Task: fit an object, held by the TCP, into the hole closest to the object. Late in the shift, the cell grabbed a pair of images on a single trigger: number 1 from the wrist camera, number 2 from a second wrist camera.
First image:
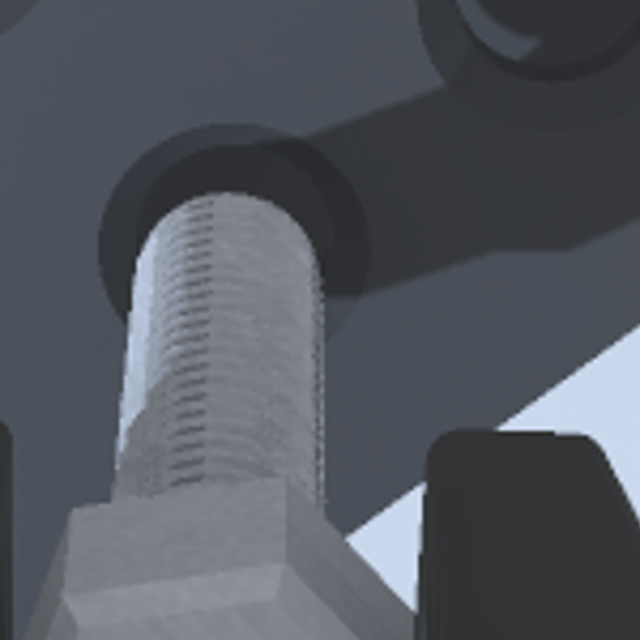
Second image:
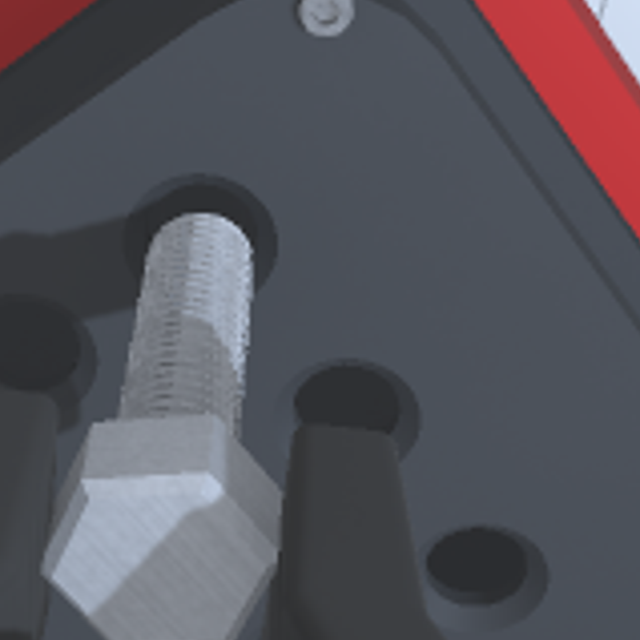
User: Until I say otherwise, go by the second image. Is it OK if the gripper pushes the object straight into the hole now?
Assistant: Yes. It's lined up and straight, so slide it straight in.
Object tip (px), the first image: (227, 275)
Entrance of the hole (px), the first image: (233, 252)
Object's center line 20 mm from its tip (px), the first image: (220, 449)
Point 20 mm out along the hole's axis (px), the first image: (228, 421)
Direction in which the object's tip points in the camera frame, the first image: [0.04, -0.55, 0.83]
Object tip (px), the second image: (201, 258)
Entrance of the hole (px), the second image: (199, 244)
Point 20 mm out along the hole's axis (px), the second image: (183, 355)
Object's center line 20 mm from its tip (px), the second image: (185, 372)
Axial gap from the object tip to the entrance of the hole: 2.8 mm
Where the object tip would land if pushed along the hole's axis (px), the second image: (203, 244)
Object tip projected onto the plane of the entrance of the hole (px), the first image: (228, 254)
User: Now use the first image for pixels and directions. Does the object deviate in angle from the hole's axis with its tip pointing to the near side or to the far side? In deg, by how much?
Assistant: 0 deg
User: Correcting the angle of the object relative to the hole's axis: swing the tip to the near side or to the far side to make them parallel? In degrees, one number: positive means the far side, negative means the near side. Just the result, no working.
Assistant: 0
